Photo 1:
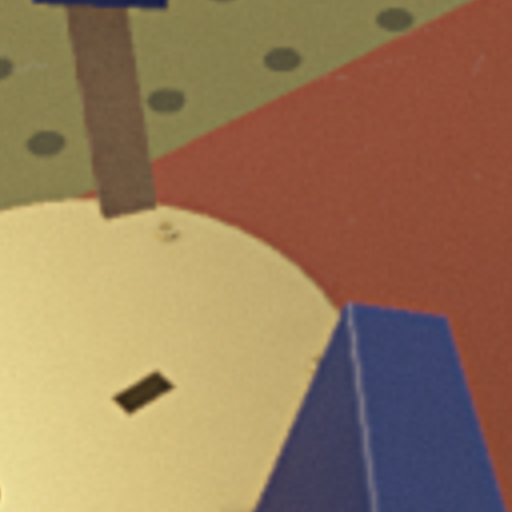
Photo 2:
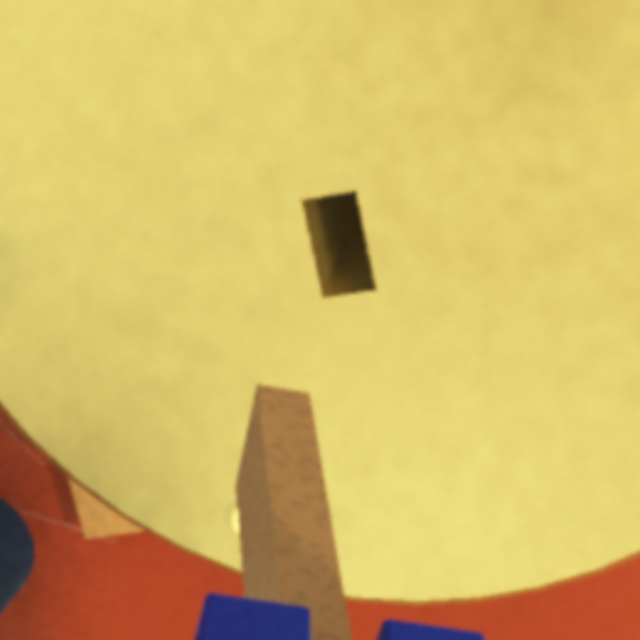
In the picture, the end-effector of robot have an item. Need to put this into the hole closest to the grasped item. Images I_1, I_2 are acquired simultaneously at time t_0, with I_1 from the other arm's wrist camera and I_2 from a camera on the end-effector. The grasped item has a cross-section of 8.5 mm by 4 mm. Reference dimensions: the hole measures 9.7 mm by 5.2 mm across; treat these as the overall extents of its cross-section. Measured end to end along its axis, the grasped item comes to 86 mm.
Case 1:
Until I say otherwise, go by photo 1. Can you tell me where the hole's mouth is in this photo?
(143, 392)

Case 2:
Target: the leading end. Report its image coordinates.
(128, 208)

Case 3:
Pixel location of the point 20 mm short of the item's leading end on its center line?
(110, 96)

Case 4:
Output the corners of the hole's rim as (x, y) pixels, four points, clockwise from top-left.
(111, 397), (156, 369), (175, 387), (129, 415)

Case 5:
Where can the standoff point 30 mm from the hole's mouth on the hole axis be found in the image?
(132, 269)

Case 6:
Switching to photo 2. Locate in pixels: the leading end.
(271, 439)

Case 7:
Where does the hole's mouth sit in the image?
(338, 246)

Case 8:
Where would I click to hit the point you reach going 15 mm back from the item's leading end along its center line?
(283, 534)

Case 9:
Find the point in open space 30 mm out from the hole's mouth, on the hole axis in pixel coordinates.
(293, 368)

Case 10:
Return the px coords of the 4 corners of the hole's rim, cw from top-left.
(301, 200), (355, 191), (375, 291), (322, 299)

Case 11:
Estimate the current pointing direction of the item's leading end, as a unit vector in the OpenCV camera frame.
[-0.08, -0.50, 0.86]

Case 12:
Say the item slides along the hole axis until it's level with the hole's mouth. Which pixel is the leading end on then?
(341, 249)

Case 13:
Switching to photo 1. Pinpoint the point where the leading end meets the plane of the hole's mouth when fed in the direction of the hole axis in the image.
(144, 390)

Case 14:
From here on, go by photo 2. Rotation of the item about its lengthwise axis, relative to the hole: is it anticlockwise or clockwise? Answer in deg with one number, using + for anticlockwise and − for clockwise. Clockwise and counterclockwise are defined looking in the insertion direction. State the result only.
-24

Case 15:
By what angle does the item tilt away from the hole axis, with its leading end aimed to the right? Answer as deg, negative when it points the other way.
-11

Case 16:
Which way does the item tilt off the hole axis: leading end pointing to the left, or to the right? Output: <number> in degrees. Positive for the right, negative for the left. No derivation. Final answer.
-11
